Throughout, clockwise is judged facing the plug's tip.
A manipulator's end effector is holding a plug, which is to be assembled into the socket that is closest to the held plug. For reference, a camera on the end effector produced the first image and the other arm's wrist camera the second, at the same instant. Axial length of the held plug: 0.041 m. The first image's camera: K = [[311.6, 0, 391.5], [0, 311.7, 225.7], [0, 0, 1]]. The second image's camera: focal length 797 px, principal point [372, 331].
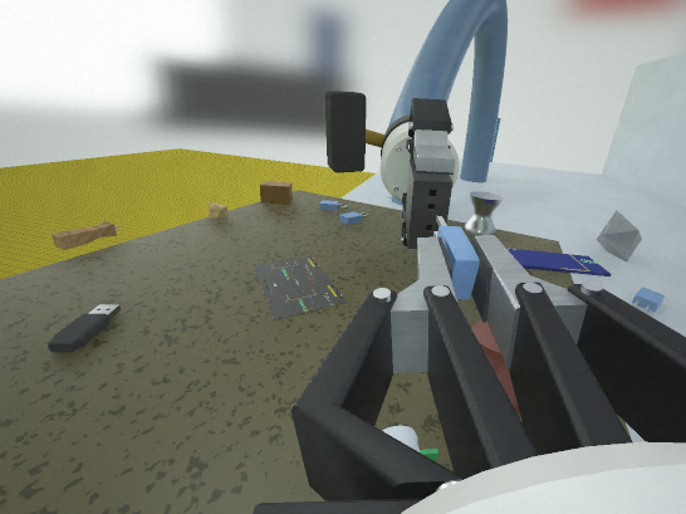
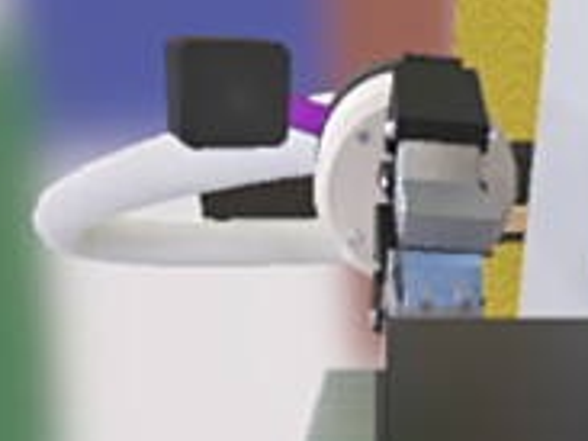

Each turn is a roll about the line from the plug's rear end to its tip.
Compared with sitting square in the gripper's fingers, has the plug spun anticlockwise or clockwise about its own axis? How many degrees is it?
Anticlockwise, 8.1 deg
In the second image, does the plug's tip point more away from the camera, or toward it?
Toward
